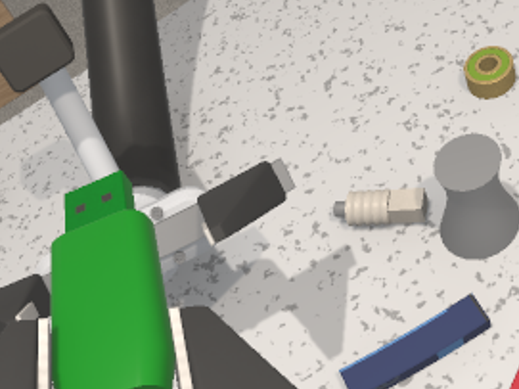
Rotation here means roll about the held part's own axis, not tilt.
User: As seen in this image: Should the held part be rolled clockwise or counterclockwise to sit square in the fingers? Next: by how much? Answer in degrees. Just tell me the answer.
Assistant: Clockwise, 25°
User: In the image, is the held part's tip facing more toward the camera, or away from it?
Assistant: Away
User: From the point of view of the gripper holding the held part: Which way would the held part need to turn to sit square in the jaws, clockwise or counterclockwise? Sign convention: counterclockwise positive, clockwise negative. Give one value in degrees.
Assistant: -25
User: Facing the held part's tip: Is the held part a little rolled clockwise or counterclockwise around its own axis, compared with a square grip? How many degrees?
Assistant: Clockwise, 25°
